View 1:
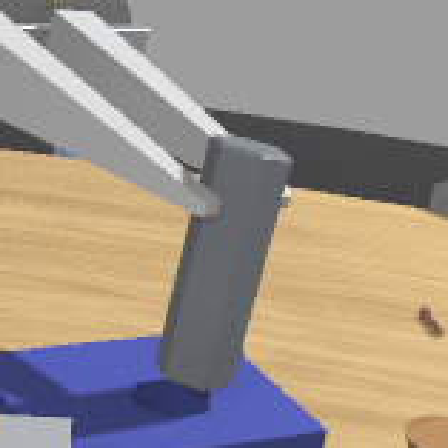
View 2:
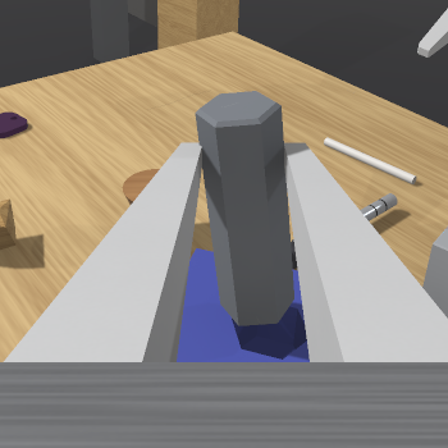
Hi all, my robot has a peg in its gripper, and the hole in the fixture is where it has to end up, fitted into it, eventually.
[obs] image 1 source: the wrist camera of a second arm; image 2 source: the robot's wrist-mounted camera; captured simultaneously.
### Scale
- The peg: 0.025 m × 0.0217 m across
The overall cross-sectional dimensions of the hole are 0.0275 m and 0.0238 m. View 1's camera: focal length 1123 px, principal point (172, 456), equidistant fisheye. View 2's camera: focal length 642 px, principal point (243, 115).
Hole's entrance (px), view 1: (171, 397)
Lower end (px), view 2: (257, 304)
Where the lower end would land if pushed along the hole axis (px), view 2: (256, 320)
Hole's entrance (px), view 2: (270, 327)

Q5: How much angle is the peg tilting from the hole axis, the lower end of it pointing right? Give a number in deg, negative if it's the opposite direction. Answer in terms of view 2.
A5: 8

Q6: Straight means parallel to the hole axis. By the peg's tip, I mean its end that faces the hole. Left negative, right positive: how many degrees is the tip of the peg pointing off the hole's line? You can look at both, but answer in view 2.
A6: 8°
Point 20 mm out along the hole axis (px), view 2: (274, 282)

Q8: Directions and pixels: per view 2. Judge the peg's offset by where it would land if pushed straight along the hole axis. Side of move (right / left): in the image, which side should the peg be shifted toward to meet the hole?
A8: Right

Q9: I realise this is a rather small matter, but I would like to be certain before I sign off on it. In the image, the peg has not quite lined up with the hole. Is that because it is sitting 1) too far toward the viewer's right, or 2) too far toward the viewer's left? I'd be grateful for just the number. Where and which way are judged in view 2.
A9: 2
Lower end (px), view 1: (192, 376)
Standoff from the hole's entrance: 7.3 mm

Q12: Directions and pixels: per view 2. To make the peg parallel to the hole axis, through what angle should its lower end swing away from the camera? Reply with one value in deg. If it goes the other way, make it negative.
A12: 1

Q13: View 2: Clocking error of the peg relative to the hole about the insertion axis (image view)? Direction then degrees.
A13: CCW 16 deg
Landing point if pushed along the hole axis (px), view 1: (189, 397)
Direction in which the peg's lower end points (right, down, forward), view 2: [0.09, 0.90, 0.42]
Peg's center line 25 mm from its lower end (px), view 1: (211, 301)

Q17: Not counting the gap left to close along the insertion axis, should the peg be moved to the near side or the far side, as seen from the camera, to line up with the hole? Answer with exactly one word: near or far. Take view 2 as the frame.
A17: near

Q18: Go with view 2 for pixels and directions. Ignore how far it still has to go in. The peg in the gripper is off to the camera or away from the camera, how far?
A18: Away from the camera, 2.8 mm.
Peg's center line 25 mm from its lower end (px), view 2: (251, 243)
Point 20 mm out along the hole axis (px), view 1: (178, 338)

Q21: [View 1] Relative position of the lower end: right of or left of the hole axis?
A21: Right

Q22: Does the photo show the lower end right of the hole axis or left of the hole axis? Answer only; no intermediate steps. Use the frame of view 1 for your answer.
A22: Right

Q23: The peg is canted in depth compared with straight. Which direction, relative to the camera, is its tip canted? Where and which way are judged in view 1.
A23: Toward the camera

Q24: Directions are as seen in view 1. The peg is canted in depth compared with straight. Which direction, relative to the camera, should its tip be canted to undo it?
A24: Away from the camera
